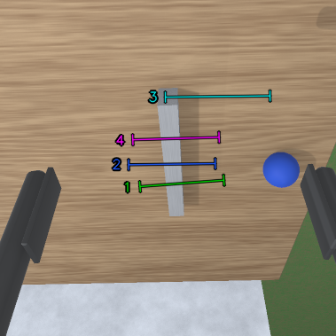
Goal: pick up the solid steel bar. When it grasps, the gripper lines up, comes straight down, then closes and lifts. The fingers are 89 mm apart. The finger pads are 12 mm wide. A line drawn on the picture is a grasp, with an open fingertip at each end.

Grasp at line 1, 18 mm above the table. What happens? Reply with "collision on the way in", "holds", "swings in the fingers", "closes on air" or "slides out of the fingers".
holds
